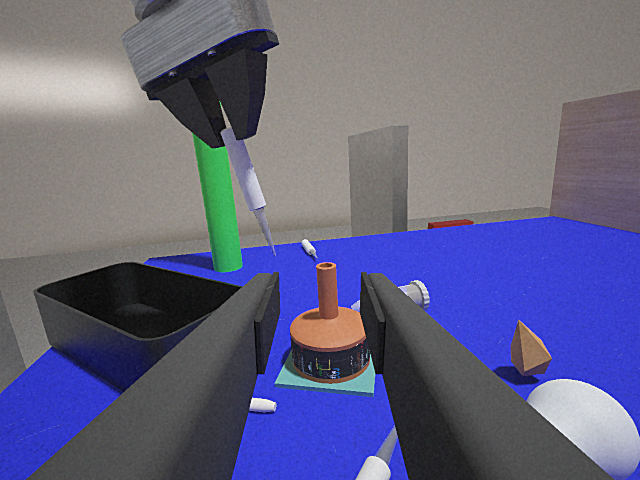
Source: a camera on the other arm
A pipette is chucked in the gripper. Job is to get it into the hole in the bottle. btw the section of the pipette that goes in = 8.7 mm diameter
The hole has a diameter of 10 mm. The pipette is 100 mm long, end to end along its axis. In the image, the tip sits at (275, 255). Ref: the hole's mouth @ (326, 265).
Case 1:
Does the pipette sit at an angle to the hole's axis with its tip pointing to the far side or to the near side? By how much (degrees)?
0°

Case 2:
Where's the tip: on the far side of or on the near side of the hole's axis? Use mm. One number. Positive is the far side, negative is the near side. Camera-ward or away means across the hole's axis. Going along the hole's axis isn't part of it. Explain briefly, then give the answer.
Tip at (275, 255), hole at (326, 265)
Gap along the axis ≈ 4.9 mm
Pushed straight in, it lands at (275, 261)
Its miss has a component of 7.7 px to the far side
Scale that way ≈ 0.42 px/mm
Offset = 7.7 / 0.42 = 18.3 mm
So: 18.3

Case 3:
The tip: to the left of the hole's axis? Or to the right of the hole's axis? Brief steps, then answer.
Tip at (275, 255), hole at (326, 265)
Gap along the axis ≈ 4.9 mm
Pushed straight in, it lands at (275, 261)
Its miss has a component of 49.8 px left
Scale that way ≈ 1.3 px/mm
Offset = 49.8 / 1.3 = 38.3 mm
So: Left

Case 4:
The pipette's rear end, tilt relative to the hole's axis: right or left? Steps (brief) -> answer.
Tip at (275, 255)
50 mm back along its center line: (253, 195)
If it were straight, that would be at (268, 192)
The difference has a component of 15.6 px left
At about 1.34 px/mm, that's 15.6 / 1.34 = 11.6 mm
Its rear end leans asin(11.6 / 50) = 13° that way, so its tip points right
So: Left
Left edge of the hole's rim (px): (319, 265)
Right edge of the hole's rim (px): (332, 264)
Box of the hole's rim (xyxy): [319, 263, 332, 267]
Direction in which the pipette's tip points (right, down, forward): [0.29, 0.92, 0.27]
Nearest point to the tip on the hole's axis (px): (325, 259)
